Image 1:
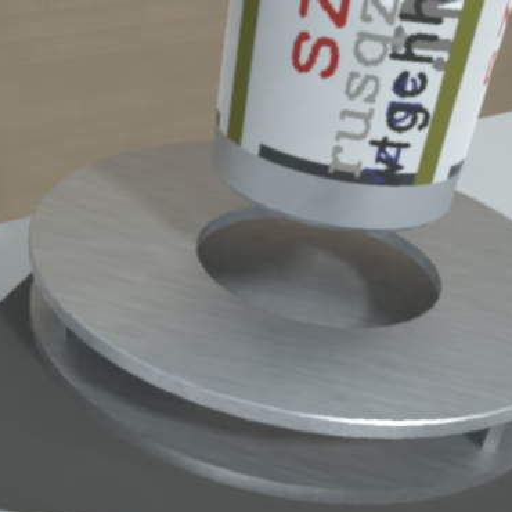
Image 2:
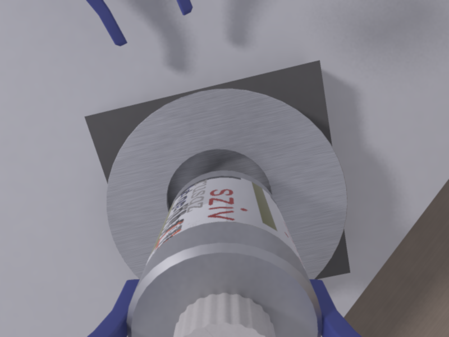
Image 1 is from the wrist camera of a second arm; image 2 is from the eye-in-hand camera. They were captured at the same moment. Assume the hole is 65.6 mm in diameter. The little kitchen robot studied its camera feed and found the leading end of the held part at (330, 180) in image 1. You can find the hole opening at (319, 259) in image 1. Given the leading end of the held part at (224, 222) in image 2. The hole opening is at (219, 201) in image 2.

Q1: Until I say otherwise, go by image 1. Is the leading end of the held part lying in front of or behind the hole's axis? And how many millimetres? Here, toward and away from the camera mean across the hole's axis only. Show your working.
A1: Image 1: leading end at (330, 180), hole at (319, 259)
Image 2: leading end at (224, 222), hole at (219, 201)
Let g be the gap along the axis, d the offset away from image 1's camera, and s the offset to the right in image 1
s ≈ -1.4 mm
In image 1 it looks 20.1 mm out along the axis: 0.89 g + 0.45 d = 20.1
In image 2 it looks 11.7 mm out along the axis: 0.36 g + 0.88 d + 0.32 s = 11.7
Solving: g = 19.7 mm, d = 5.8 mm
So: Behind, 5.8 mm

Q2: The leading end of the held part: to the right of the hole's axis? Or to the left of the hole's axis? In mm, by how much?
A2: Left, 1.4 mm

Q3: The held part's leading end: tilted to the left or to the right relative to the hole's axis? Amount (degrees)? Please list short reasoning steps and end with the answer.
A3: Leading end at (330, 180)
30 mm back along its center line: (355, 61)
If it were straight, that would be at (355, 61)
The difference has a component of 0.0 px to the left
At about 4.26 px/mm, that's 0.0 / 4.26 = 0.0 mm
Its tail end leans asin(0.0 / 30) = 0° that way
So: 0°
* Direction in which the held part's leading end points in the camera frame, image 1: [-0.15, 0.81, 0.56]
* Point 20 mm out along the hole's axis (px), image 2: (218, 214)
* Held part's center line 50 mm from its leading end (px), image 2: (224, 274)
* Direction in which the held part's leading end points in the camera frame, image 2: [0.00, -0.26, 0.96]
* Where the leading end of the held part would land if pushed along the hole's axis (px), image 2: (224, 208)
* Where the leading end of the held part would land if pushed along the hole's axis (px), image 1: (316, 248)

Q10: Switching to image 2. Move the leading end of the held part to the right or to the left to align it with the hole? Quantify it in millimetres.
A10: Left, 3.2 mm

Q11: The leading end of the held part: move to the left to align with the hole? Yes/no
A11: Yes
